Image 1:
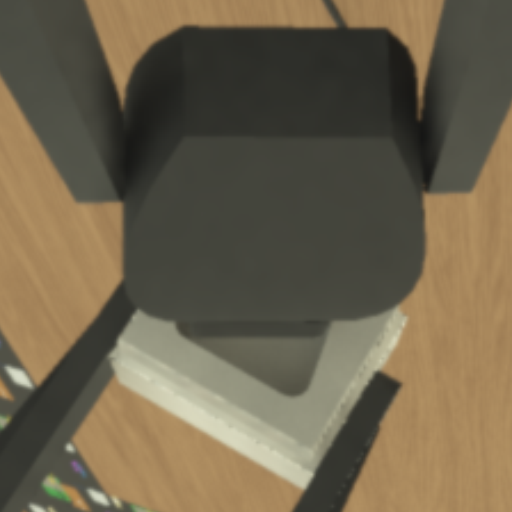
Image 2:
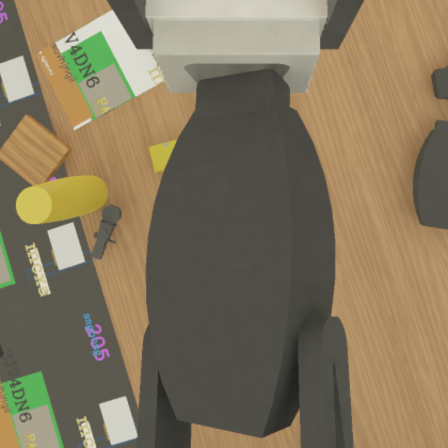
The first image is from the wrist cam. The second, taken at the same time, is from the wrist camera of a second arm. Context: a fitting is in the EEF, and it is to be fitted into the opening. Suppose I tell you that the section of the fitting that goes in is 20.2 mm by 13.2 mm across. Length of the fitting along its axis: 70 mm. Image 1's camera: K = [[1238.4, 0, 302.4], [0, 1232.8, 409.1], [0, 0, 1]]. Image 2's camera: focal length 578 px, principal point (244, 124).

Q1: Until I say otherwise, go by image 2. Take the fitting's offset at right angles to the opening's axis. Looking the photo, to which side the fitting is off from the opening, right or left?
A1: Right
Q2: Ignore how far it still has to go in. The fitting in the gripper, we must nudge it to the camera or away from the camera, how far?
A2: To the camera, 3.2 mm.
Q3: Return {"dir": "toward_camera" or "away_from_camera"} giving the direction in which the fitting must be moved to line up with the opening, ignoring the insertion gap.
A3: {"dir": "toward_camera"}
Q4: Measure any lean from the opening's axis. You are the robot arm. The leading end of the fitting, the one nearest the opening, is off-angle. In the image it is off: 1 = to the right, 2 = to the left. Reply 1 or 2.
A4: 1
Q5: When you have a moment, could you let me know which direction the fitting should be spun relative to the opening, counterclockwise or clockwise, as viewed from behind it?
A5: Clockwise
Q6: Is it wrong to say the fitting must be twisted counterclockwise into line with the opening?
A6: Yes
